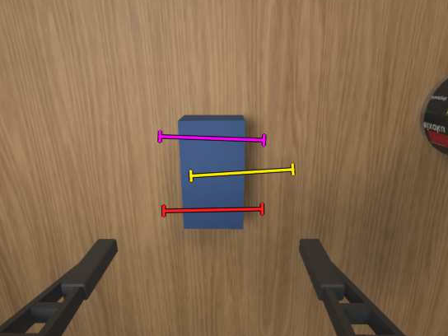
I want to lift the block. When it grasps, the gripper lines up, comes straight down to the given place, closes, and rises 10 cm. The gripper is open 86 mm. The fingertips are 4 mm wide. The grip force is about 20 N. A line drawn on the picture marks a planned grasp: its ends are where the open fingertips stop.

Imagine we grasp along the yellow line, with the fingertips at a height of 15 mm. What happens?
A finger hits the block on the way in.
